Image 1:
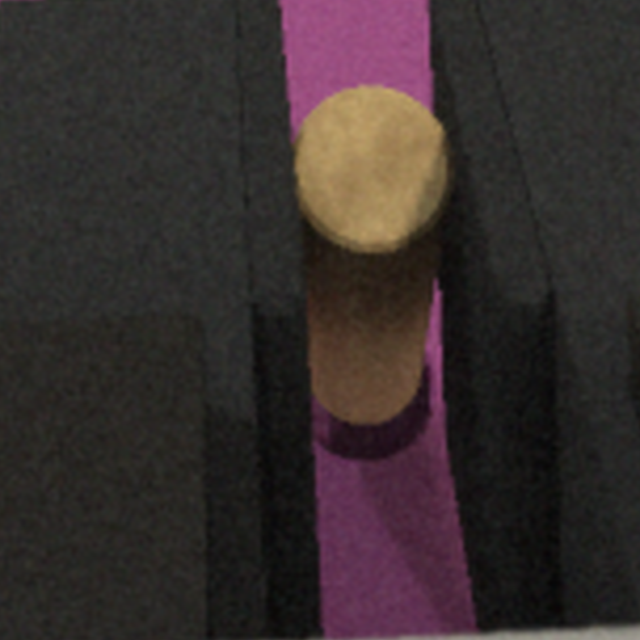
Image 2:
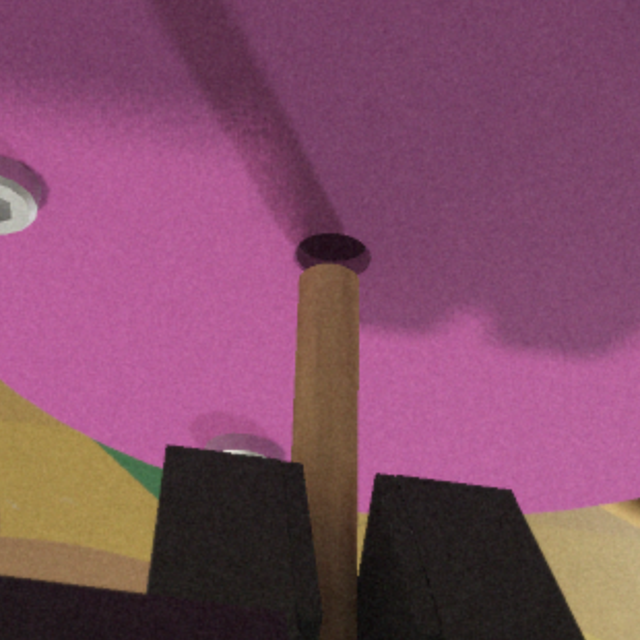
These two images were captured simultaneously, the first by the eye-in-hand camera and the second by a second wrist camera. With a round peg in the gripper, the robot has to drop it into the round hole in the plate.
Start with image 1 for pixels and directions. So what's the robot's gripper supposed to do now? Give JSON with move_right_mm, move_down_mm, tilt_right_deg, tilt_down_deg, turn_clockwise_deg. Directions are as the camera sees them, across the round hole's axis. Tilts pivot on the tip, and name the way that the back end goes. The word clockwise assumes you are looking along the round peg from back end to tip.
{"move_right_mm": 0.0, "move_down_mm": 0.6, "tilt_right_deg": 1, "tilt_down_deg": 0, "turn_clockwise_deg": 0}
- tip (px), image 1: [363, 363]
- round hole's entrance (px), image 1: [362, 386]
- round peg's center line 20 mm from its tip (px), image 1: [367, 258]
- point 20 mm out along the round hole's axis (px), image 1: [378, 289]
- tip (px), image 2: [329, 279]
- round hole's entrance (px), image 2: [332, 256]
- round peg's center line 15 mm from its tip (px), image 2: [324, 472]
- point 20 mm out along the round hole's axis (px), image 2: [319, 518]
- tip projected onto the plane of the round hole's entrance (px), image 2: [329, 261]
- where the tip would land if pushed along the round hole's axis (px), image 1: [362, 369]
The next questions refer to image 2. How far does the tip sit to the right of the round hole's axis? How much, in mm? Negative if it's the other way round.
0
